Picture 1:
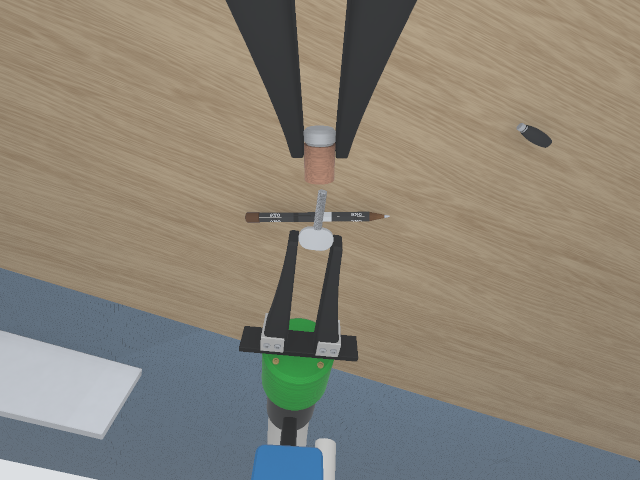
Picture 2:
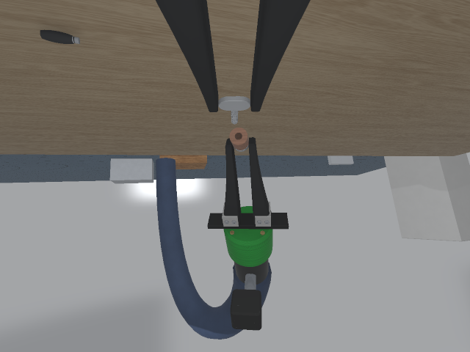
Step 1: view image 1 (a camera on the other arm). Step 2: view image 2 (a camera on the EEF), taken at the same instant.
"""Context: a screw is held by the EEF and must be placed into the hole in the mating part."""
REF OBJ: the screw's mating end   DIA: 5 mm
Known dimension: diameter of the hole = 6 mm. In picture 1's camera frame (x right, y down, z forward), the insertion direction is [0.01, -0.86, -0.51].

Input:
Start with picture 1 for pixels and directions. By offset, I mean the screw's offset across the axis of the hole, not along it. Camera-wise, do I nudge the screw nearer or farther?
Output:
nearer
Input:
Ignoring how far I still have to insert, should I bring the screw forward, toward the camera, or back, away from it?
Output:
I should bring it forward.
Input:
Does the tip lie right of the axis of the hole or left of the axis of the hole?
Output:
Right
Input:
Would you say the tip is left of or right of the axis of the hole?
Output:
Right
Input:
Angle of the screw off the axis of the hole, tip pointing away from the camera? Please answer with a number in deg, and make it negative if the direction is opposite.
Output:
0.3
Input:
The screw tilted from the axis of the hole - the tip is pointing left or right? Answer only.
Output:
Right
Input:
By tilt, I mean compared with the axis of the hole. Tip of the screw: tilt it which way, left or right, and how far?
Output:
6.9° to the left
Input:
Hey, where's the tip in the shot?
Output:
(322, 191)
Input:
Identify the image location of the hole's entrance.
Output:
(319, 179)
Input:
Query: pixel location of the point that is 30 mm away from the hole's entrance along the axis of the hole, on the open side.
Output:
(318, 232)
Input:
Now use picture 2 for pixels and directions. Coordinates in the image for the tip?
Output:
(234, 121)
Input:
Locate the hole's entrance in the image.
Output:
(238, 136)
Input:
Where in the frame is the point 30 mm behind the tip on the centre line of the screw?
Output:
(234, 103)
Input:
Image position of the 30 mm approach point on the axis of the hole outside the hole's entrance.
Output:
(233, 122)
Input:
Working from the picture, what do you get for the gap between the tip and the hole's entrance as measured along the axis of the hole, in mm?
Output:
9.6 mm
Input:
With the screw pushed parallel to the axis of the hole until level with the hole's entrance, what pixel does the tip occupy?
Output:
(236, 125)
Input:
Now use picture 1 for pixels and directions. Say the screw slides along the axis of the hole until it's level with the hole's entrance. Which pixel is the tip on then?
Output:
(323, 173)
